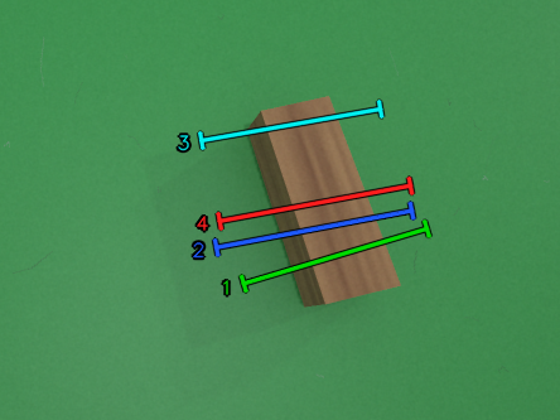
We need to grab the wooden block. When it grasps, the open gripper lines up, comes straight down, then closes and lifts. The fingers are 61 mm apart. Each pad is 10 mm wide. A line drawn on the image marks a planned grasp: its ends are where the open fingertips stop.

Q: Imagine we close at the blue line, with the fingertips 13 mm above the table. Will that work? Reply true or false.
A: true
